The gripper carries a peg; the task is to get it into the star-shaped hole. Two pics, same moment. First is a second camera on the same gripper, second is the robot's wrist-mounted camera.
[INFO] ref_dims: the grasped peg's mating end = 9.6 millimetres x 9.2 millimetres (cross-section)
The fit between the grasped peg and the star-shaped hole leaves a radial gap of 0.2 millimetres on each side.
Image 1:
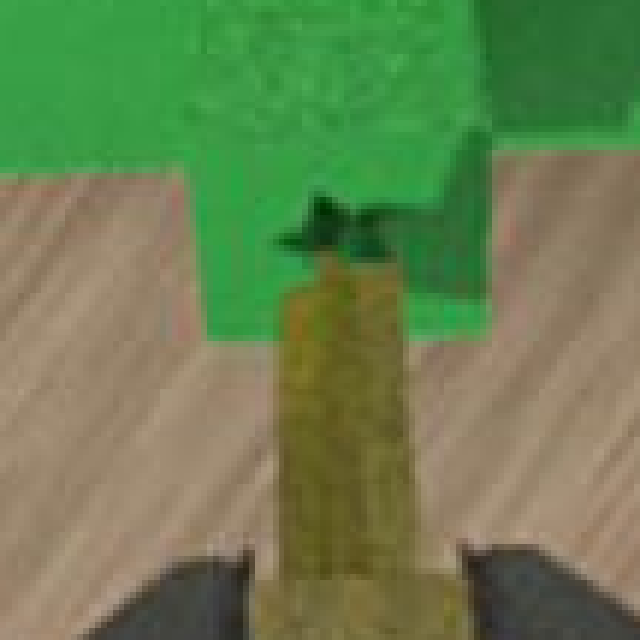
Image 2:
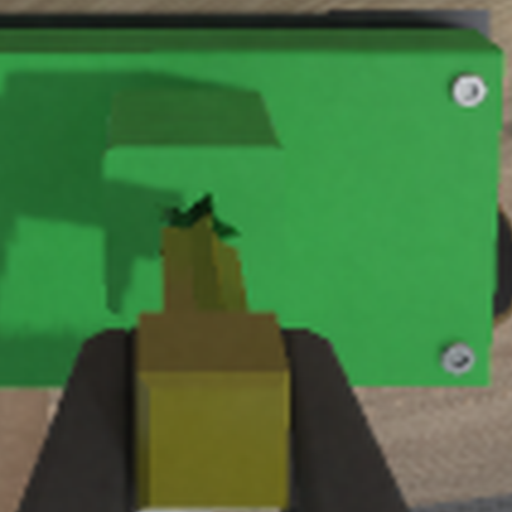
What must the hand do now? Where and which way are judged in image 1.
It's lined up and straight, so guide it straight in.
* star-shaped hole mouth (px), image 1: (341, 242)
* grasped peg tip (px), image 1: (343, 289)
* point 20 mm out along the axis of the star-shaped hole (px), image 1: (350, 454)
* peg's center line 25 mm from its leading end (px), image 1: (357, 579)
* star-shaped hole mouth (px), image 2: (194, 232)
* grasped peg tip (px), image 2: (196, 249)
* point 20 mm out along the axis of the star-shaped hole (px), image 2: (201, 305)
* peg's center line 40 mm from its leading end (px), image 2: (212, 438)
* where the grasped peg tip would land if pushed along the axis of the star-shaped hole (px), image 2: (194, 232)
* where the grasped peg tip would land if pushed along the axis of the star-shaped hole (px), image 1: (341, 241)
